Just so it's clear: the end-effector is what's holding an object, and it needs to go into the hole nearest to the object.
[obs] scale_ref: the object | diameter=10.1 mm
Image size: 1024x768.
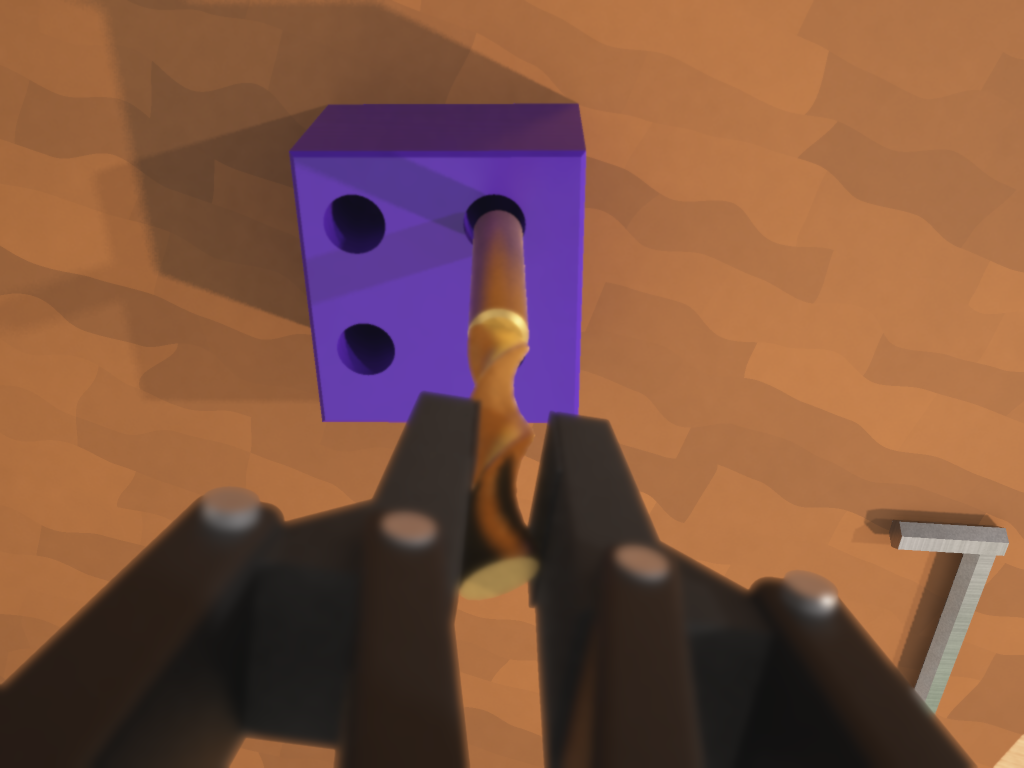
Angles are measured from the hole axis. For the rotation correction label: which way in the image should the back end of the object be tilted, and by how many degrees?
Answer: Left, 2°

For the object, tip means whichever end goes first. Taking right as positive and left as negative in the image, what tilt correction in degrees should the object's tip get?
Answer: 2°

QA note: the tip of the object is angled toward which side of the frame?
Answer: Left

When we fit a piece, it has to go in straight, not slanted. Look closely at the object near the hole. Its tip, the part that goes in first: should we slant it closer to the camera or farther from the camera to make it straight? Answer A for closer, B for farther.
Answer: B

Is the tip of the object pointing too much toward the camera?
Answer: Yes

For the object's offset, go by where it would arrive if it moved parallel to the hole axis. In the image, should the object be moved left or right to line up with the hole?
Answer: Left

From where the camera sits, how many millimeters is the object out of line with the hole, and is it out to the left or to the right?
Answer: 0.9 mm, to the right

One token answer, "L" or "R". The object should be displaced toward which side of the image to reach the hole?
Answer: L
